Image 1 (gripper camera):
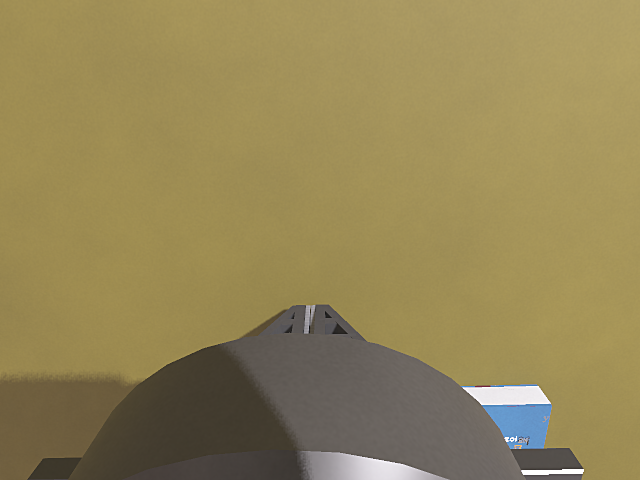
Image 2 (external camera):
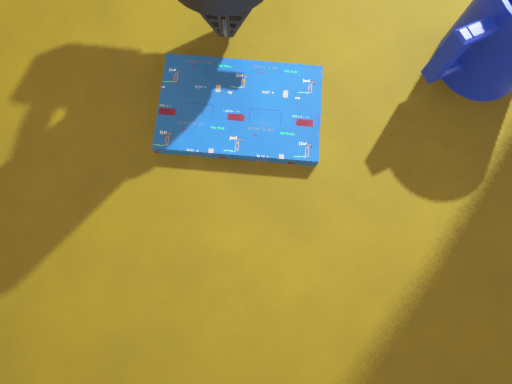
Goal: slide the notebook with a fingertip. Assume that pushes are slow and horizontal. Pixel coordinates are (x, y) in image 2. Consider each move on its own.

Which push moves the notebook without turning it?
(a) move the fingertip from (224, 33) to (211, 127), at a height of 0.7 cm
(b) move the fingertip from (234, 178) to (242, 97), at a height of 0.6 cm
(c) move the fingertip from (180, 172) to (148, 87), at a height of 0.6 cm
(b)

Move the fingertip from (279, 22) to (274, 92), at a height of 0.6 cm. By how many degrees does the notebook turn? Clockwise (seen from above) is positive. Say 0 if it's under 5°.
15

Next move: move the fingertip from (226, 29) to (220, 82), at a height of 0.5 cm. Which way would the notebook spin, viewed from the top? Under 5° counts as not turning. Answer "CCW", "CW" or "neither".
CCW

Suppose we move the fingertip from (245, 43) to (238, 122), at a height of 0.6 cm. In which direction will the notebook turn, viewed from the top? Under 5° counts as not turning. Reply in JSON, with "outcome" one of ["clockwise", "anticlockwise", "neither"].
{"outcome": "neither"}

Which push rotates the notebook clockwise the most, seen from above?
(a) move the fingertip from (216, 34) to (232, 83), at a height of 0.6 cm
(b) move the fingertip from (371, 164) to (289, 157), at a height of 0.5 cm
(b)

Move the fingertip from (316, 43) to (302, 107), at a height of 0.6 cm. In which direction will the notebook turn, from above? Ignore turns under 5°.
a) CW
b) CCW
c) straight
a

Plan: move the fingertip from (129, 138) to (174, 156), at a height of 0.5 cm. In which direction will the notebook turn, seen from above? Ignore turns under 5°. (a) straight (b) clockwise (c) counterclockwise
c

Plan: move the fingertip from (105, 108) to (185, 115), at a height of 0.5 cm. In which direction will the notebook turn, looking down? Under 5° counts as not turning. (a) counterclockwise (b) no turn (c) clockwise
b

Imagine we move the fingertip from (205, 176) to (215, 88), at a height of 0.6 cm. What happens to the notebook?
It slides, and turns clockwise by about 30° (seen from above).
